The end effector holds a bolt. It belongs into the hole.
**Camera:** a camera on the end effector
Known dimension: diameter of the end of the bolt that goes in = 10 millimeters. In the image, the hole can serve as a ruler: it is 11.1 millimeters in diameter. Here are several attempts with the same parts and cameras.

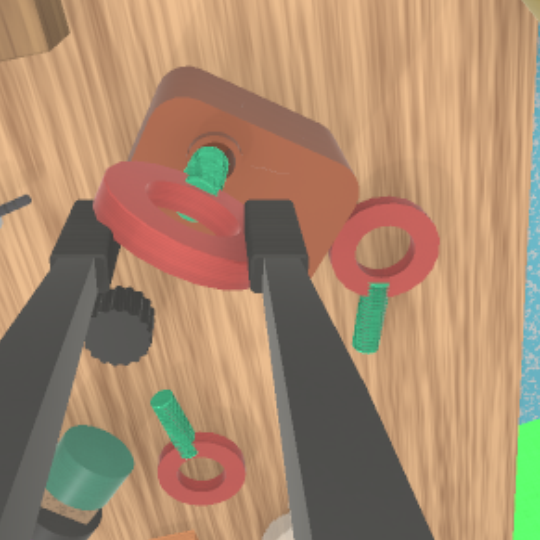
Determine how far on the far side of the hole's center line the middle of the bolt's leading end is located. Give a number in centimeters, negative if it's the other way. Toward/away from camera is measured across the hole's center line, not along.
-0.1

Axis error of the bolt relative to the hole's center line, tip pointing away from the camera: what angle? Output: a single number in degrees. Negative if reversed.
6

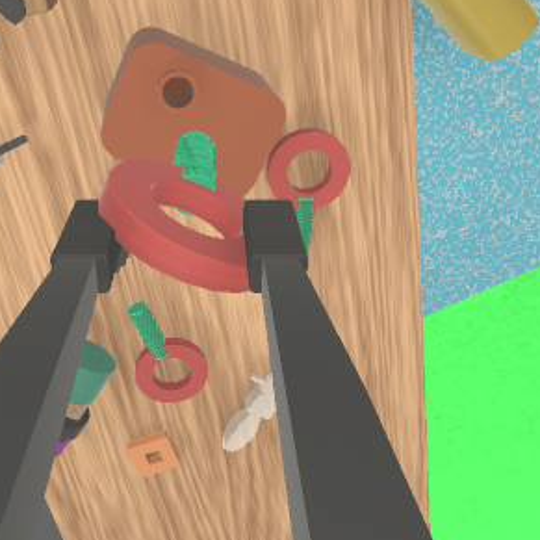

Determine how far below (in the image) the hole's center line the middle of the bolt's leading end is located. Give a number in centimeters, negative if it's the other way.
-0.3

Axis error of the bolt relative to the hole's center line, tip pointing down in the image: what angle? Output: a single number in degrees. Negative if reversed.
-1

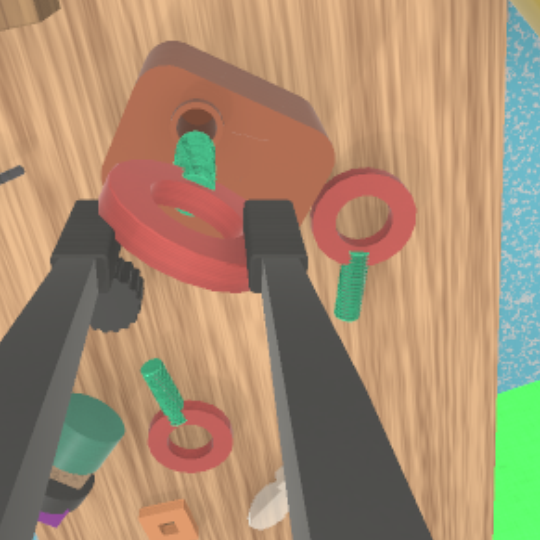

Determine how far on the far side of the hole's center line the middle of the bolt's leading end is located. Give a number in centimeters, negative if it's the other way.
0.0

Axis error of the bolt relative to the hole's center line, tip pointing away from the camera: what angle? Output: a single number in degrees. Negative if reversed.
0

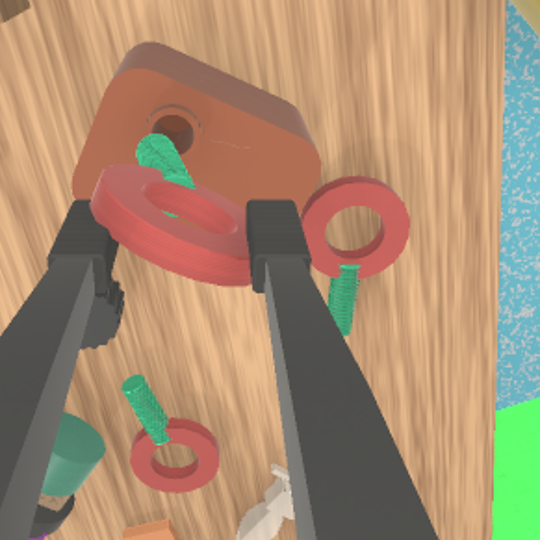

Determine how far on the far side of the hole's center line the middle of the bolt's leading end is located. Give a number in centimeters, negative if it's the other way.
0.3

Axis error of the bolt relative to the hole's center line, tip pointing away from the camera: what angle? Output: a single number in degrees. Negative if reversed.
3

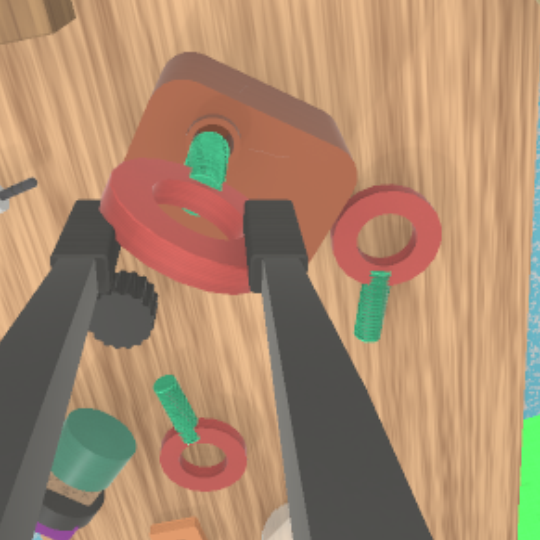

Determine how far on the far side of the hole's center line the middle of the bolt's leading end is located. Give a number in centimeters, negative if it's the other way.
-0.2
